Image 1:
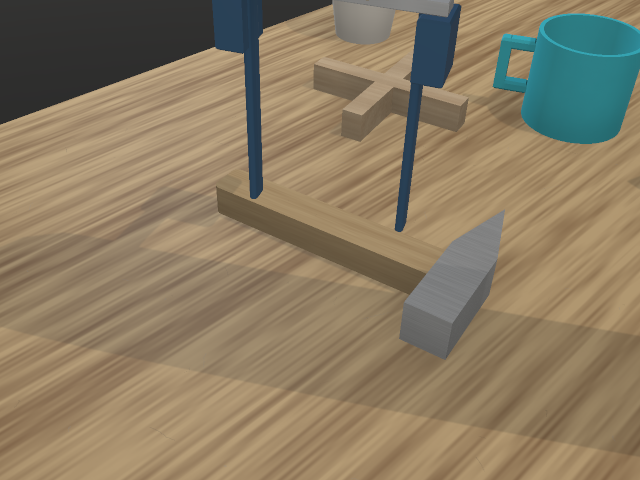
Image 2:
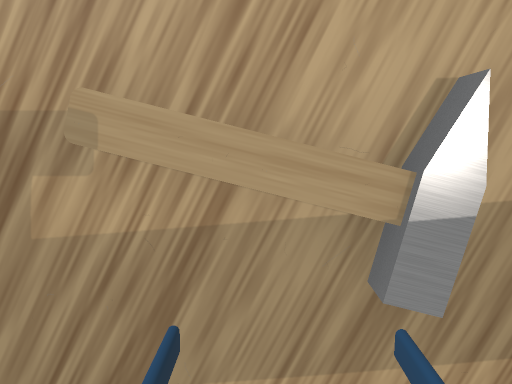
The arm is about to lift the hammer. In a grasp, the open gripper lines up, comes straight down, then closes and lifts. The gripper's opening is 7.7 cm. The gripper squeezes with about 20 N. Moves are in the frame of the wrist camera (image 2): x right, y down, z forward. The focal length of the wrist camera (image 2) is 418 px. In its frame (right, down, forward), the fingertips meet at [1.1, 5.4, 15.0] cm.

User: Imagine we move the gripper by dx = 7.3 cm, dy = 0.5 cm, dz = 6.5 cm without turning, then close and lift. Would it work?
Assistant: No.

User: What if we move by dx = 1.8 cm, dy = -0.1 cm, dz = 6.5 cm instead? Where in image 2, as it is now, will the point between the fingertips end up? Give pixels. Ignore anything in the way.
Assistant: [313, 295]

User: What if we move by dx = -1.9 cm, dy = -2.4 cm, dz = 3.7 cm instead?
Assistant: [238, 259]

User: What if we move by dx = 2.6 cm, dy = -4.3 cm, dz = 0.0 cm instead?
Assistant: [359, 221]
